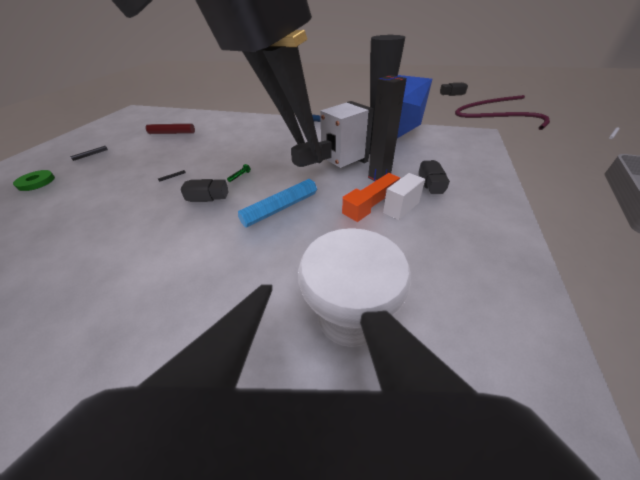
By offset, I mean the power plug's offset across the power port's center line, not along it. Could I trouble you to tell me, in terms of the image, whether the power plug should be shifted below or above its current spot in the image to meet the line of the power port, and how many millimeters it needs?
Above, 5.4 mm
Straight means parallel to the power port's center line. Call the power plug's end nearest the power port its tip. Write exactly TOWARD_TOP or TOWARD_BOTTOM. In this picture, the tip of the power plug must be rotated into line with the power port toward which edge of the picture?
TOWARD_TOP
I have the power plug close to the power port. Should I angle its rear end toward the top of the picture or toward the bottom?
Bottom
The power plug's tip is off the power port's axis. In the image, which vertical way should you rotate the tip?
Up
